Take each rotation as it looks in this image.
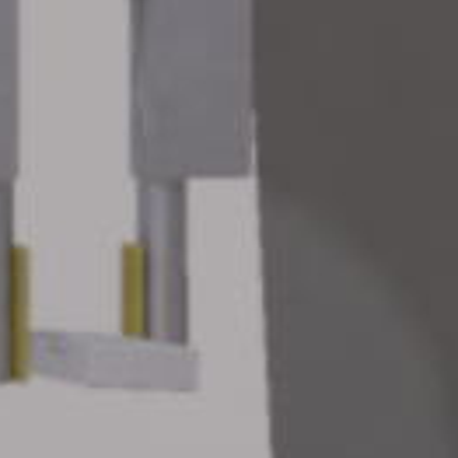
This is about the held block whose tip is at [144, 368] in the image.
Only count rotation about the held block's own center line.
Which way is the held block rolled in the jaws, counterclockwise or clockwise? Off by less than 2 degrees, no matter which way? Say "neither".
clockwise

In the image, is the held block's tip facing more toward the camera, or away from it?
toward
